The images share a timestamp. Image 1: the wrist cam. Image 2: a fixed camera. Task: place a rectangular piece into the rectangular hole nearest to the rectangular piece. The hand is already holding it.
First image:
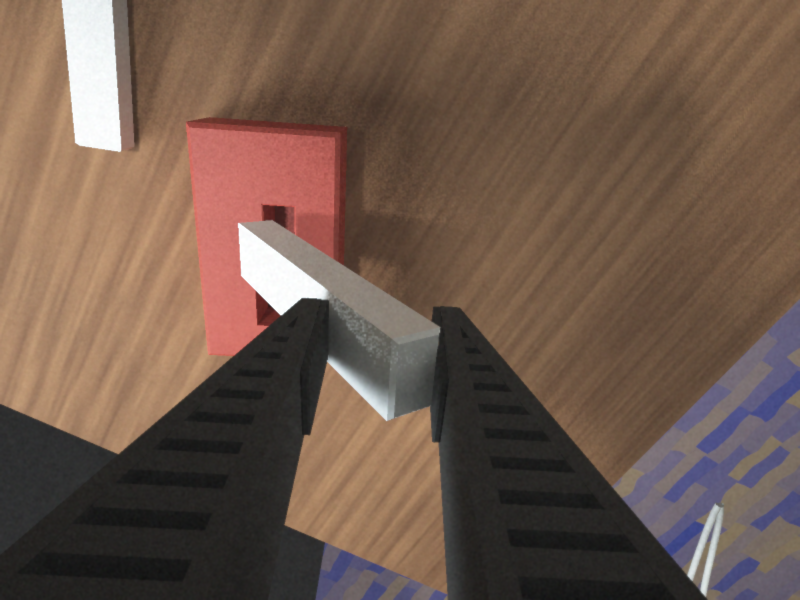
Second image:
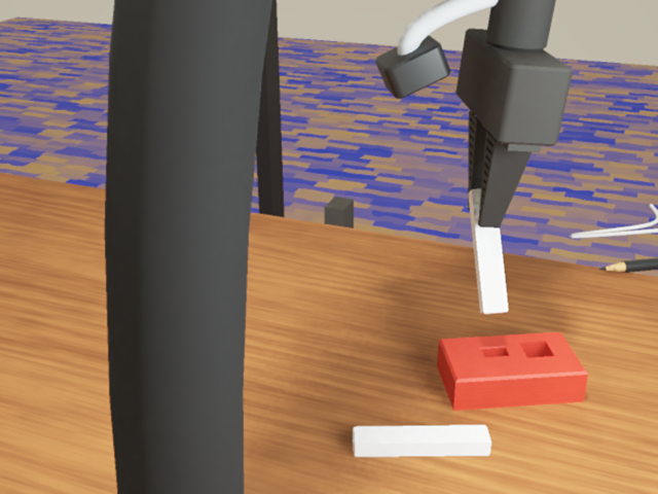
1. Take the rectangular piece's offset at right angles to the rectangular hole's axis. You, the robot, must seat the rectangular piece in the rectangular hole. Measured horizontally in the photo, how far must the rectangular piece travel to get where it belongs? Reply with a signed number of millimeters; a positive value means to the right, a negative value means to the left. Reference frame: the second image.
+3 mm
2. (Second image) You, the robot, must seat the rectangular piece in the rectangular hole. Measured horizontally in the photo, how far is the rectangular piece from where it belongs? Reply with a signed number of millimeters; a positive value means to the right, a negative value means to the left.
-3 mm
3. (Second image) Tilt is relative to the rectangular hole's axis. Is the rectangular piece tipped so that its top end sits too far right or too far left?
left
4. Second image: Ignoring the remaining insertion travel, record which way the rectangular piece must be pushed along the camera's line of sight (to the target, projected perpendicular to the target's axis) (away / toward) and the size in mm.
Away, 1 mm
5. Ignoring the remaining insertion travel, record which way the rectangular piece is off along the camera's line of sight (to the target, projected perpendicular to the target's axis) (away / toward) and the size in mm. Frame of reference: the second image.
Toward, 1 mm
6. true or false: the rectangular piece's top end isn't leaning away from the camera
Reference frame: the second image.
false
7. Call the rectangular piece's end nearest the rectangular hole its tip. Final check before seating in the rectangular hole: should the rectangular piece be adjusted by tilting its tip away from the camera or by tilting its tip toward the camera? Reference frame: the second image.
It should be adjusted by tilting its tip 32° away from the camera.
